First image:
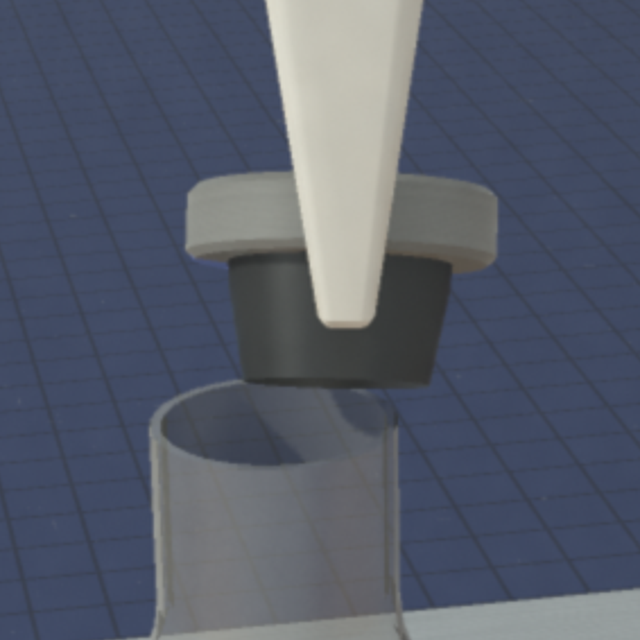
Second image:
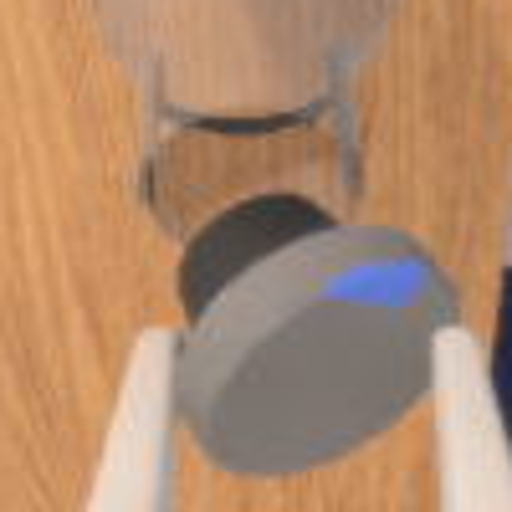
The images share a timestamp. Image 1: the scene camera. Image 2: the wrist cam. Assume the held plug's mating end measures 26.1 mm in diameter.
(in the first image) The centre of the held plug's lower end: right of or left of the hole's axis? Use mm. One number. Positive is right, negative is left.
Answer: 7.5
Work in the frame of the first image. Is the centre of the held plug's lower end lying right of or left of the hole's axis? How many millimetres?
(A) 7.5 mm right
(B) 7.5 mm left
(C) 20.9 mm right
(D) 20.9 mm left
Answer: A
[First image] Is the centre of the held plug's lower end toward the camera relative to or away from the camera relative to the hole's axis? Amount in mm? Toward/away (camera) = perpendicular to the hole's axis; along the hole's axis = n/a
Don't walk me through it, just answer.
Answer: 0.3 mm toward
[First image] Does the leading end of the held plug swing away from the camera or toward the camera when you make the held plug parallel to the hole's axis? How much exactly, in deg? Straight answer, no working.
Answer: 25 degrees away
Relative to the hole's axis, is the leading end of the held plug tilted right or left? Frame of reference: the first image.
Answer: left
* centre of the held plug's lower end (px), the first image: [336, 383]
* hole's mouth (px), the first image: [273, 421]
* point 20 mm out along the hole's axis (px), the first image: [269, 262]
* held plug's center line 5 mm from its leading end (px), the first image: [337, 341]
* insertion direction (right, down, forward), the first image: [0.06, 0.92, 0.39]
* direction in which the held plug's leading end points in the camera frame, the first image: [-0.03, 1.00, -0.02]
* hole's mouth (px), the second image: [250, 190]
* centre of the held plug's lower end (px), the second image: [252, 257]
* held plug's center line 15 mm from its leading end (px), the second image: [306, 336]
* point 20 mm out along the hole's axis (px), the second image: [254, 304]
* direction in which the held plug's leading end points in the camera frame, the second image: [-0.47, -0.68, 0.57]
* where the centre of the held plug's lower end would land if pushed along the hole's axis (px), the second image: [251, 232]
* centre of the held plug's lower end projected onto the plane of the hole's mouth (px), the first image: [336, 421]
